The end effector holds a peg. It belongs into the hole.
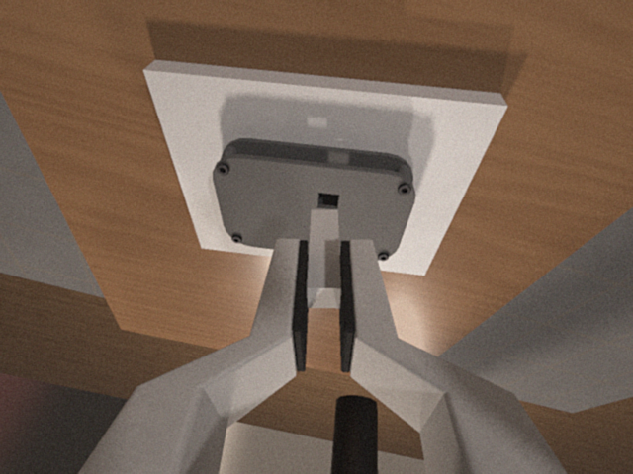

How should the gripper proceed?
Swing the peg's rear end 5 degrees left and 5 degrees away from the camera, pivoting on its leading end. Turn it 4 degrees clockwise, as seen from its rear end. Move the peg 21.0 mm away from the camera. Then slide it straight in.

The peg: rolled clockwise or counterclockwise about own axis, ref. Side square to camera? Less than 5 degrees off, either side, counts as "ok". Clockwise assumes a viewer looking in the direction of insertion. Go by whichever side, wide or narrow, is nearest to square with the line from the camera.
ok
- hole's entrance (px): x=328, y=201
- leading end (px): x=324, y=219
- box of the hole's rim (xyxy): [317, 192, 339, 210]
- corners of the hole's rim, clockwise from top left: x=318, y=192, x=339, y=194, x=337, y=210, x=317, y=207
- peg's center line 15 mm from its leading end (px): x=324, y=259
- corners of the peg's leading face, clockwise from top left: x=311, y=209, x=337, y=209, x=337, y=229, x=311, y=229
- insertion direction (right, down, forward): [0.12, -0.73, 0.67]
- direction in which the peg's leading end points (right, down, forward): [0.02, -0.69, 0.73]
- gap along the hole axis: 31.5 mm
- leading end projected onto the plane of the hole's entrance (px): x=333, y=155
